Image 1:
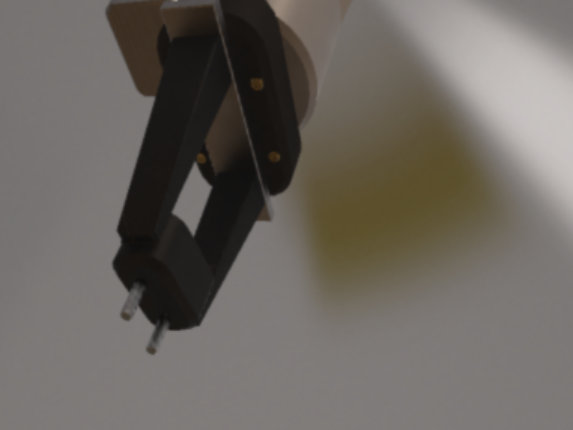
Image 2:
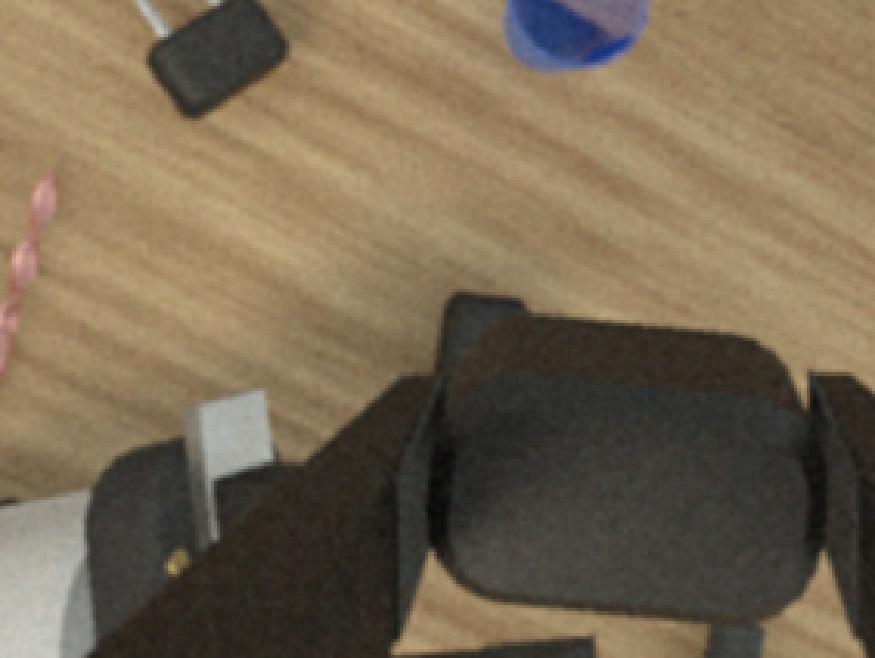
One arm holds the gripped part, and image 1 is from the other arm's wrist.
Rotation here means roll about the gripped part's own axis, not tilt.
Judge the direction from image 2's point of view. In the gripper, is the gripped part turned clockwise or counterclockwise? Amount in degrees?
6 degrees clockwise
